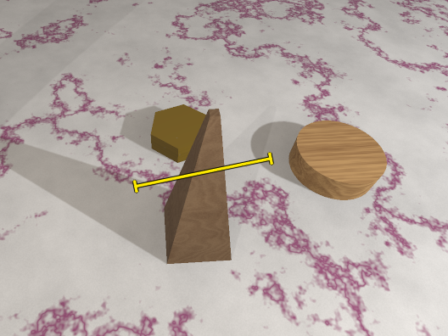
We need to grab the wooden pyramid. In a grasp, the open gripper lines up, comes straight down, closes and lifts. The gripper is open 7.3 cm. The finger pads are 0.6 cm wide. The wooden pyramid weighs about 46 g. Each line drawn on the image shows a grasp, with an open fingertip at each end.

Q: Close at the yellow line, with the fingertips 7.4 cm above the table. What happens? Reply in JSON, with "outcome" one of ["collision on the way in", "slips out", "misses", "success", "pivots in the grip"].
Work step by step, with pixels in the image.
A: Open fingertips: (135, 186) and (270, 158)
Way in: clear.
The fingers overlap it by 3.6 cm from their tips.
Width at the pads: 1.7 cm
Once gripped, the pads press on it about 15° from head-on.
Weight: about 46 g
Center of mass: (199, 209), 0.4 cm horizontally from the middle of where it's gripped
The pads can hold that.
Answer: {"outcome": "success"}
